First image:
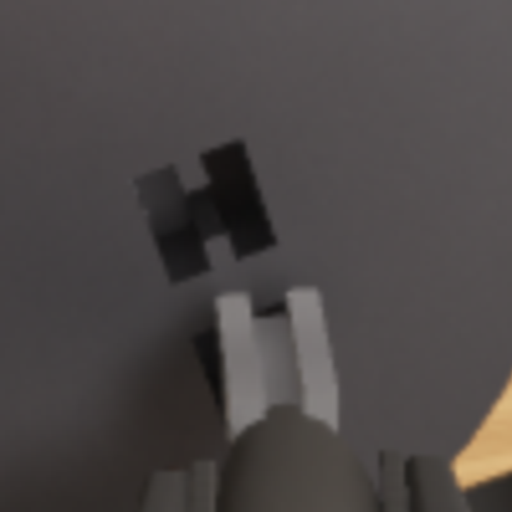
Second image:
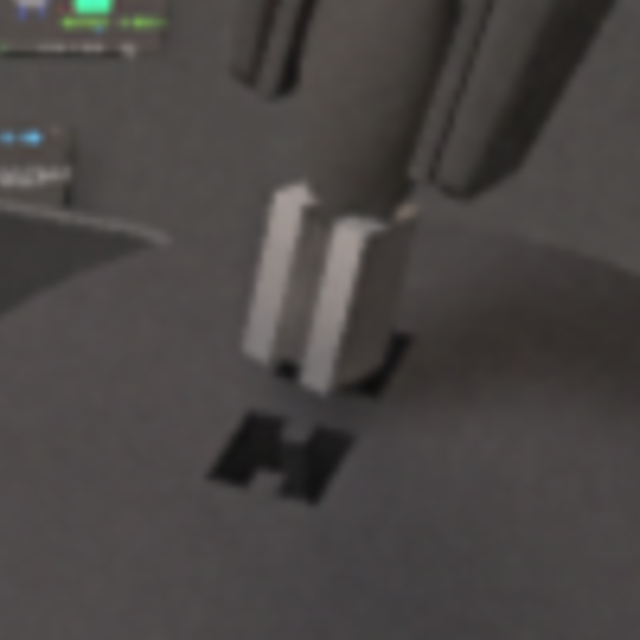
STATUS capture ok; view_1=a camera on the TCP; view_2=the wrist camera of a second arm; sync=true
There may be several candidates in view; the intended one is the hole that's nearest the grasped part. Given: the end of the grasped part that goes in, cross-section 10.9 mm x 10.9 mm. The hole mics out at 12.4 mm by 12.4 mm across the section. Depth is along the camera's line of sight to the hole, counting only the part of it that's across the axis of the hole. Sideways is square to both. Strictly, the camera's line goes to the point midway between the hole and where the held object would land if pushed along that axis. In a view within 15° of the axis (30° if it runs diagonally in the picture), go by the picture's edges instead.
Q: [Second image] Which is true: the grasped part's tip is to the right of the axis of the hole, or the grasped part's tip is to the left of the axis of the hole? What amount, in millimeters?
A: Left, 3.4 mm
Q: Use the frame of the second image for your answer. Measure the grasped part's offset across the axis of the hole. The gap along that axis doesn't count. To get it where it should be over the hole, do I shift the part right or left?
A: right
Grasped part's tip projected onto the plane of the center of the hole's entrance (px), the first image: [265, 325]
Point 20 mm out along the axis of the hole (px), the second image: [345, 195]
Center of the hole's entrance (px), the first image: [260, 365]
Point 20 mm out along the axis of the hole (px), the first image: [292, 441]
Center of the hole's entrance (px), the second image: [344, 355]
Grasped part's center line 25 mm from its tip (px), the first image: [291, 480]
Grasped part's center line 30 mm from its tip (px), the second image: [373, 95]
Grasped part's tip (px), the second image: [312, 360]
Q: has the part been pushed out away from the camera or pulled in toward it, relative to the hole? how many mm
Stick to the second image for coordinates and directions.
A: pulled in toward the camera, 3.3 mm
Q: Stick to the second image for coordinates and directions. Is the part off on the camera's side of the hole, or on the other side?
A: the camera's side
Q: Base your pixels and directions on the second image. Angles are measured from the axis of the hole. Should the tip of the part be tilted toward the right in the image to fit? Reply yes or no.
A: yes
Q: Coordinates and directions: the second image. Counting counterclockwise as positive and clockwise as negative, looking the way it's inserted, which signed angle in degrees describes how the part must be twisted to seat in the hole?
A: 15°
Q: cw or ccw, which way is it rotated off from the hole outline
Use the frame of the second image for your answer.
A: cw
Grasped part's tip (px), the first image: [268, 331]
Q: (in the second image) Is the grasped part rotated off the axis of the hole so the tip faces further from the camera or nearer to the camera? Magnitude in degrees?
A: Nearer, 9°
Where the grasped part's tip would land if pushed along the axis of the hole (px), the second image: [312, 373]
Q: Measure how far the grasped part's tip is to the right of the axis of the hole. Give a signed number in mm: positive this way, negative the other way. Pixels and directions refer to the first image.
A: 2.3
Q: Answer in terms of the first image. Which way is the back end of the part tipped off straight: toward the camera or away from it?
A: The back end is tipped away from the camera.
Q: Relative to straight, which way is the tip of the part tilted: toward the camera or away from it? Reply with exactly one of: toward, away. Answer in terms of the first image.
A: toward
